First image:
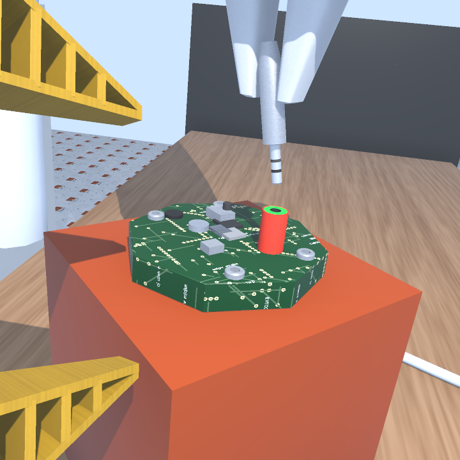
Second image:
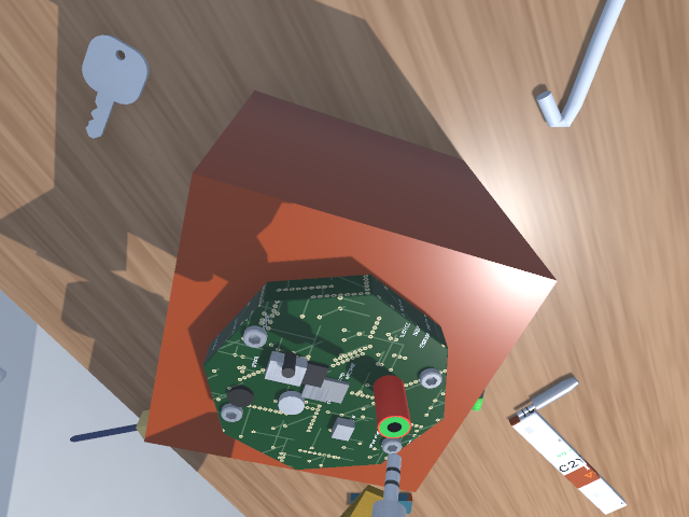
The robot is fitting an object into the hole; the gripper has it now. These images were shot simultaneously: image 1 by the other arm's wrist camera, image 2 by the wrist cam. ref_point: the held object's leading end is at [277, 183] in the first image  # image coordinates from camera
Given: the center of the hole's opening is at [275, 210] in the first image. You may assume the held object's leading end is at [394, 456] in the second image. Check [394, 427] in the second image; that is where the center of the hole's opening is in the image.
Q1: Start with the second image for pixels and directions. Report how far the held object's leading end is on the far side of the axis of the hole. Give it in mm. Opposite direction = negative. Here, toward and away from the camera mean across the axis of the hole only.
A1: -1

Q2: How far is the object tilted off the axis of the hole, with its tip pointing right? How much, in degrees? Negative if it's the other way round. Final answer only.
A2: +12
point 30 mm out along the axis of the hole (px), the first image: [287, 124]
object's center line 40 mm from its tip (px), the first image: [269, 61]
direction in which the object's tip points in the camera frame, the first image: [0.09, 0.95, 0.30]
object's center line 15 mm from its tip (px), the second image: [389, 513]
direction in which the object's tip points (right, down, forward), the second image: [0.18, -0.52, 0.84]
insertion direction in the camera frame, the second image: [-0.03, -0.50, 0.86]
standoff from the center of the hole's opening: 9 mm
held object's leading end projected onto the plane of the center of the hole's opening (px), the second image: [390, 426]
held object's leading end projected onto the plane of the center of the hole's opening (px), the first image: [273, 209]
